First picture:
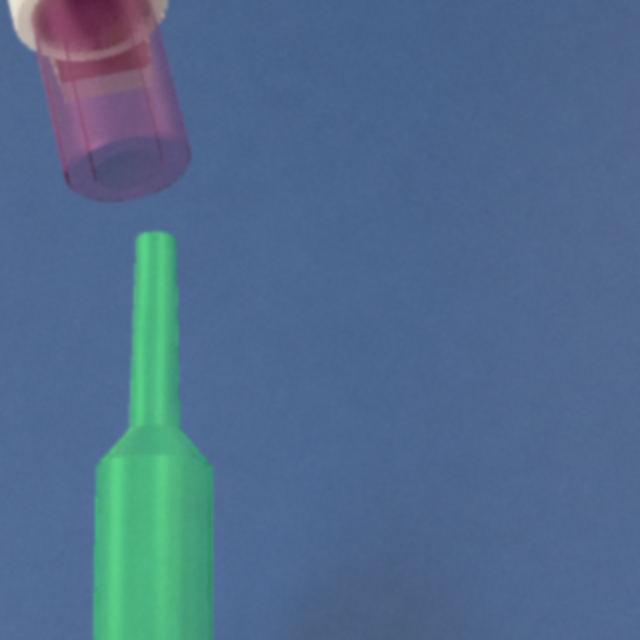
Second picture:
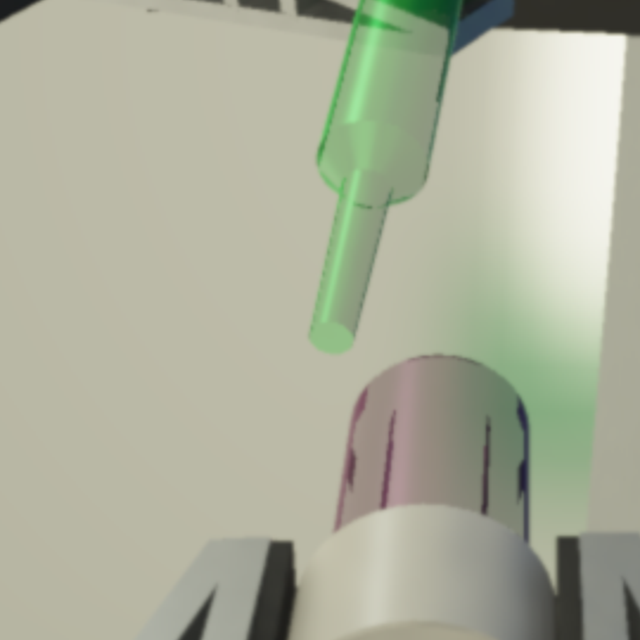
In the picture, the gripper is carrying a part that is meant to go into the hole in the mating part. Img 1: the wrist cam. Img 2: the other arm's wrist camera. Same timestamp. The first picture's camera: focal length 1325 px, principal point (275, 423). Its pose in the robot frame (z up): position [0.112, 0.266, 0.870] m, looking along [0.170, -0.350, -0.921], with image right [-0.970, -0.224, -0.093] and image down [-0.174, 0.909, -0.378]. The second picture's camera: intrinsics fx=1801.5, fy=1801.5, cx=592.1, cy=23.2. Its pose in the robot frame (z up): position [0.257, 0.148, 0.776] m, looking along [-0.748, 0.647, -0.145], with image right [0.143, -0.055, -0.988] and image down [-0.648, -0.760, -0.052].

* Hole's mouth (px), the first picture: (129, 170)
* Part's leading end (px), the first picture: (155, 239)
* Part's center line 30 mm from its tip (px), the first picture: (153, 600)
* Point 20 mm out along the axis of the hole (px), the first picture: (176, 367)
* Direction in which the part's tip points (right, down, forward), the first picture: [-0.02, -0.97, 0.25]
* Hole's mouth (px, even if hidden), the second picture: (440, 427)
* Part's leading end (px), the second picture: (331, 338)
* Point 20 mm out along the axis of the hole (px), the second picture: (451, 272)
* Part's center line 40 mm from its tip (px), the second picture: (407, 17)
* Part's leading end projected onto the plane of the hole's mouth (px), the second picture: (313, 436)
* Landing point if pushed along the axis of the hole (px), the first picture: (127, 119)
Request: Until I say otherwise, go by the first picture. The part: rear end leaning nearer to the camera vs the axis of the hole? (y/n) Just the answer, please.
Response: No
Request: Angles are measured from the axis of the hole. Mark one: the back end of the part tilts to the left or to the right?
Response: left
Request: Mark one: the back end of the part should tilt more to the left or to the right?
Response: right
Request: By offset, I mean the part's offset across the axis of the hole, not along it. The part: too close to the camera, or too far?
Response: Too close
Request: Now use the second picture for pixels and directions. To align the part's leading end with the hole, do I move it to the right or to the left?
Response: Right
